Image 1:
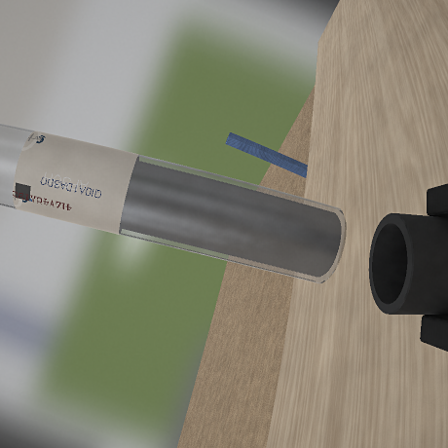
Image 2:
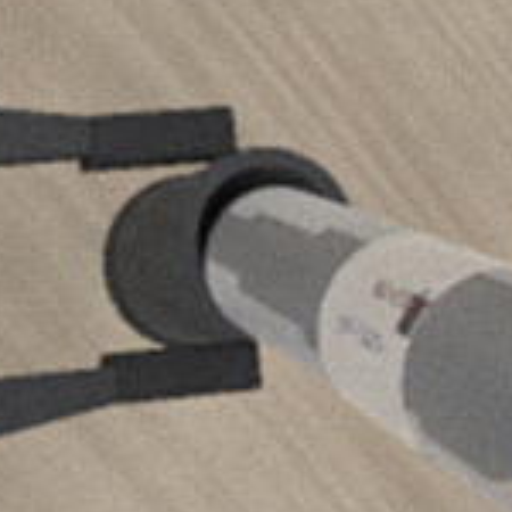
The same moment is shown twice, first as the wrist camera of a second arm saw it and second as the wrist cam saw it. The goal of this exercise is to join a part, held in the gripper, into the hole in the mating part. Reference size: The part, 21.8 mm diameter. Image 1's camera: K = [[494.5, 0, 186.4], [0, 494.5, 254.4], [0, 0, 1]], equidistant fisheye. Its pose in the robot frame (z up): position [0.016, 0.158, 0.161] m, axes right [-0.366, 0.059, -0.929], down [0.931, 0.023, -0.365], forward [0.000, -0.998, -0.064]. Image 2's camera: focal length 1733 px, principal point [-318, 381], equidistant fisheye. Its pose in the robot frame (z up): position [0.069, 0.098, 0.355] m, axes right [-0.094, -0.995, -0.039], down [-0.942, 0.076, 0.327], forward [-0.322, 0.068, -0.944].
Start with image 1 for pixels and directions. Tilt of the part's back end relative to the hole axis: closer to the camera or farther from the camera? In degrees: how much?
1° closer
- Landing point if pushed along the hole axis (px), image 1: [397, 250]
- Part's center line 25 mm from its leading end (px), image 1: [246, 223]
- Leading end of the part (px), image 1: [331, 246]
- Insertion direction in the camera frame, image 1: [1.00, 0.05, 0.05]
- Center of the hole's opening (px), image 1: [388, 263]
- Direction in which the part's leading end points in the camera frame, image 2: [0.06, -0.20, 0.98]
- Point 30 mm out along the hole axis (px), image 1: [294, 259]
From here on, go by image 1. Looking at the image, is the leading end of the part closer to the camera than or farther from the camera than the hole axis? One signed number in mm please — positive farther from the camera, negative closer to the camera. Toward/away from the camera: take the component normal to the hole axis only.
-5.7
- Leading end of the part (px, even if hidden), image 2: [275, 261]
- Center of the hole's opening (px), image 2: [269, 241]
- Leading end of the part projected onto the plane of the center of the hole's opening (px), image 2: [238, 269]
